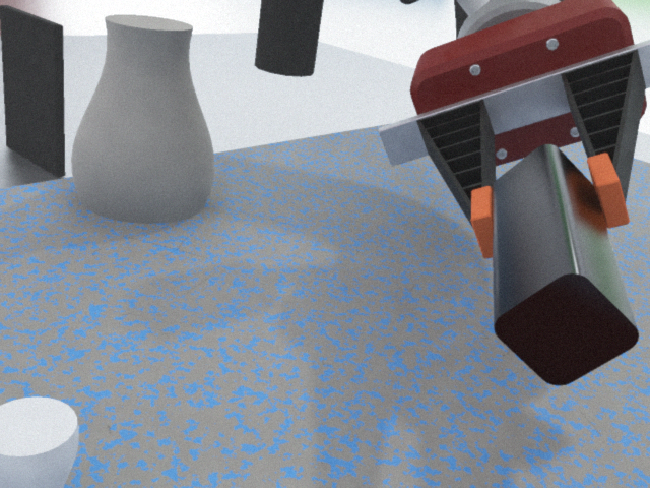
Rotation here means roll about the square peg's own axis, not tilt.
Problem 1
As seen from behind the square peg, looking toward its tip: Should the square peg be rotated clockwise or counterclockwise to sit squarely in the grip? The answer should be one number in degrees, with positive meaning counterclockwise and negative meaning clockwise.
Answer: +25
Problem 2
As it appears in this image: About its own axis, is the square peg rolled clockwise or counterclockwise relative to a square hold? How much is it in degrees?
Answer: counterclockwise, 25°
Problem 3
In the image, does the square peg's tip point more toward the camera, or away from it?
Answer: toward
